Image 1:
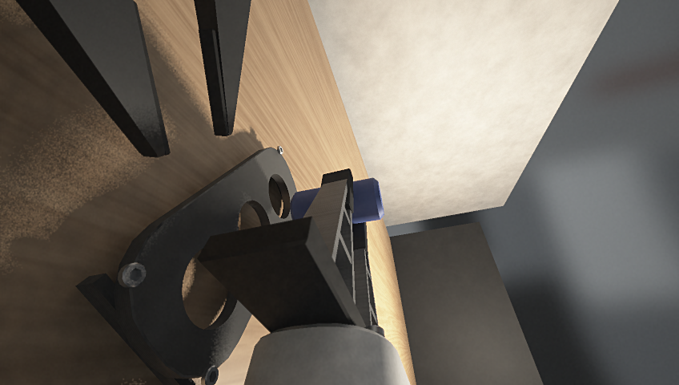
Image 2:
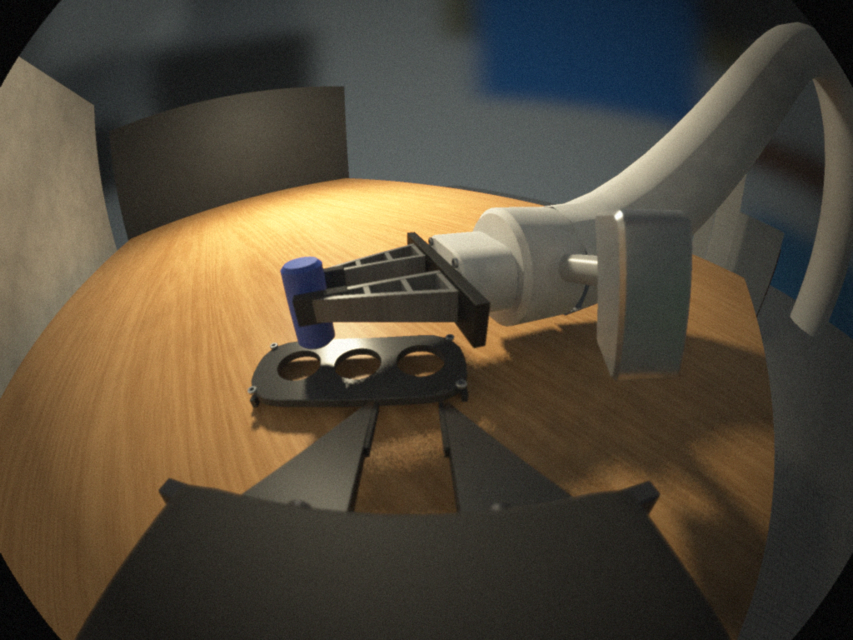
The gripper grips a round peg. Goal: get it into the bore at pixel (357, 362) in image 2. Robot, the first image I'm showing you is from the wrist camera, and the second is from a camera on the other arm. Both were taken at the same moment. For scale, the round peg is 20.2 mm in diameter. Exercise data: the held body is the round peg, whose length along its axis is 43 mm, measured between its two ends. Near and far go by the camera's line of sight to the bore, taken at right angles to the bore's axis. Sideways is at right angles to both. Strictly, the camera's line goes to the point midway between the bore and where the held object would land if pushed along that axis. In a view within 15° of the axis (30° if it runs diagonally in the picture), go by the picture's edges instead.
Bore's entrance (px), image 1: (256, 228)
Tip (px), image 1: (296, 212)
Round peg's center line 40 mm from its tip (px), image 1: (375, 198)
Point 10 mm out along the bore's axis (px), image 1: (277, 224)
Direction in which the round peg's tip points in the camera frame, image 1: [-0.97, 0.17, 0.19]
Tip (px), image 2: (317, 340)
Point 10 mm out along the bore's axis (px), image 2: (354, 347)
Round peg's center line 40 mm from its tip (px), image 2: (301, 267)
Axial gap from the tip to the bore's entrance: 11 mm
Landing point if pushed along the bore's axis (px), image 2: (321, 357)
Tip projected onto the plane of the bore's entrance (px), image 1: (276, 216)
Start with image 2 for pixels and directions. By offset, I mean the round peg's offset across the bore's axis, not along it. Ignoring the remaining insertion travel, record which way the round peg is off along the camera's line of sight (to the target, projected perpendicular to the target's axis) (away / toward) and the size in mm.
Away, 12 mm
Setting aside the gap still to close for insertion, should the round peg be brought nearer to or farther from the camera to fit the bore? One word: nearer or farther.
nearer
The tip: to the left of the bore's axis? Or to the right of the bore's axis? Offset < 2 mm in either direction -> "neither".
Left
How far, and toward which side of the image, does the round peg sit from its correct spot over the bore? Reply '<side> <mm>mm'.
left 18mm
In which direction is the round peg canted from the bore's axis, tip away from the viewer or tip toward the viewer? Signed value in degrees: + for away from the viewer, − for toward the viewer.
-2
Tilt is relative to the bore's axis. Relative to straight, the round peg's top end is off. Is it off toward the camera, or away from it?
away
